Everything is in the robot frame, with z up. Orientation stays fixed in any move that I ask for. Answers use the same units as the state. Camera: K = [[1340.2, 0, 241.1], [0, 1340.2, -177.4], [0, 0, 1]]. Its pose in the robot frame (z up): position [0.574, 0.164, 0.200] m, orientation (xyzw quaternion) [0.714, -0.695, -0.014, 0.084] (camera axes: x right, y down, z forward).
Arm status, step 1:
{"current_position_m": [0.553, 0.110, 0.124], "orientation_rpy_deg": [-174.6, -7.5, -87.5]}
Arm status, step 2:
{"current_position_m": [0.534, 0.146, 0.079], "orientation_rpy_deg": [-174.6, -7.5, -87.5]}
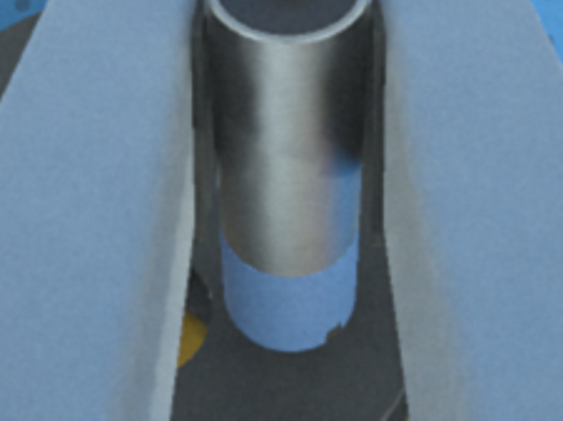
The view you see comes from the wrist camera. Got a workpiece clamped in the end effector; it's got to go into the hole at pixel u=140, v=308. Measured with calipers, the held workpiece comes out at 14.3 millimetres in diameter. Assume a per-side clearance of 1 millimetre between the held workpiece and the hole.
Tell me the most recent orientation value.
[-174.6, -7.5, -87.5]

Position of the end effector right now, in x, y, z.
[0.534, 0.146, 0.079]

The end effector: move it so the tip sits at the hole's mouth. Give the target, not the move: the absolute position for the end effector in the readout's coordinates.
[0.529, 0.162, 0.073]
